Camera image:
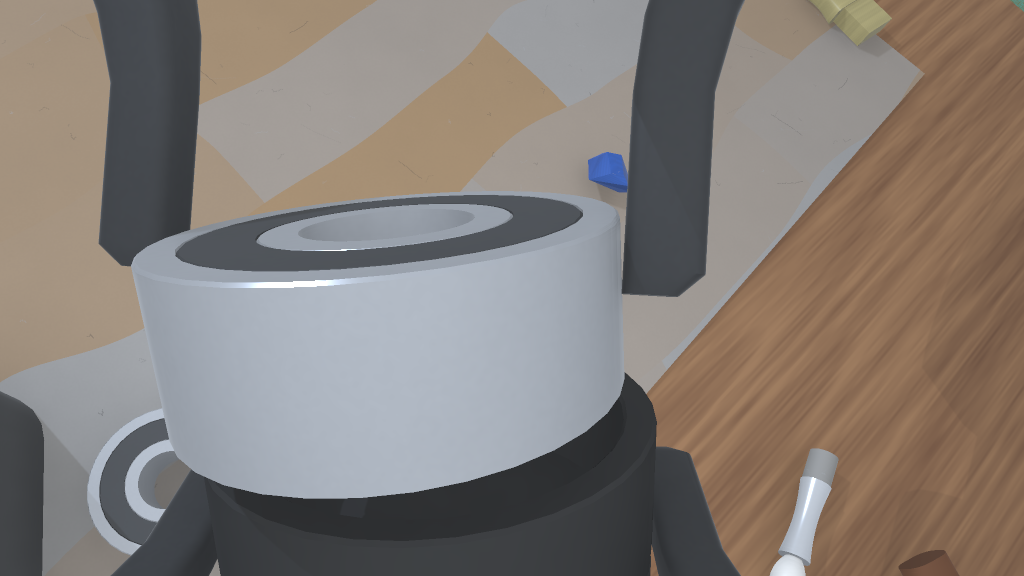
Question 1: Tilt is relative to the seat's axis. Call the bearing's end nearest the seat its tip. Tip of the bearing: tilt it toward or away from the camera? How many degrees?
Away, 2°
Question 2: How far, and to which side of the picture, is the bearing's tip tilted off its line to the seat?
2° to the right
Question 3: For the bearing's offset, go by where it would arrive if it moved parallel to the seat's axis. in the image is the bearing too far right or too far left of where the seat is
too far left
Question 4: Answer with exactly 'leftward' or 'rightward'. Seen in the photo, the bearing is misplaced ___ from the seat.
leftward
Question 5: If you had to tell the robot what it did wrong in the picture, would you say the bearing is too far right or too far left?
I'd say it's too far left.
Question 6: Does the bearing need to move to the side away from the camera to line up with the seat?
Yes
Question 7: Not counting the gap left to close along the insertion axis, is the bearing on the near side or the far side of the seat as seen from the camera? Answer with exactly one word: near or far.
near
